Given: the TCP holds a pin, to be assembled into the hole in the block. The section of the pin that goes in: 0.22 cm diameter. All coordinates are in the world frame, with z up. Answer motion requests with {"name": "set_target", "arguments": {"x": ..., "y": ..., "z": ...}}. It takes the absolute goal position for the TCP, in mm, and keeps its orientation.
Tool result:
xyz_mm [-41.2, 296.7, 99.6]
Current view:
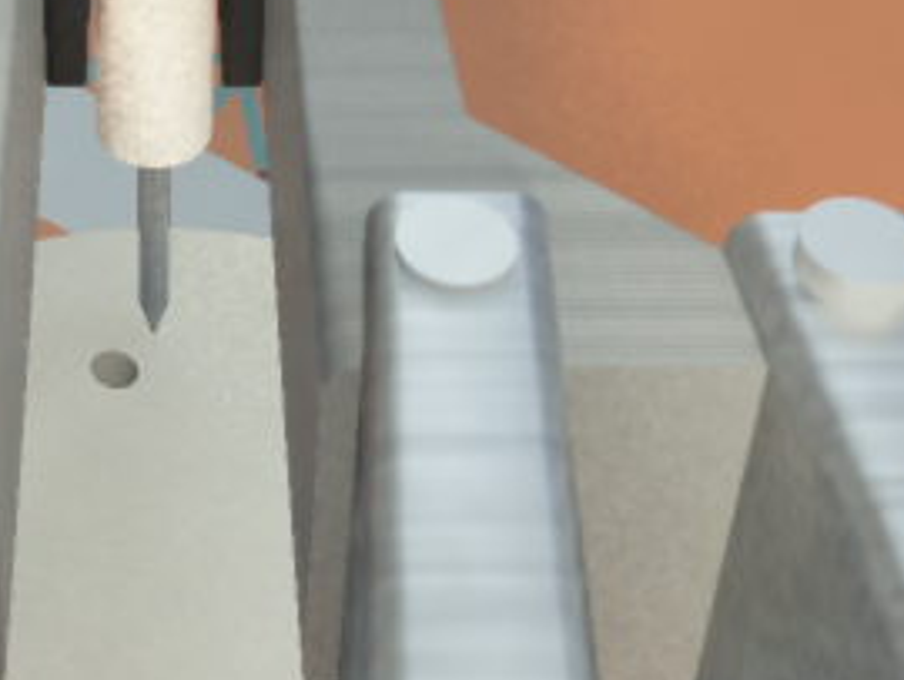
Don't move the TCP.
{"name": "set_target", "arguments": {"x": -41.2, "y": 296.7, "z": 99.6}}
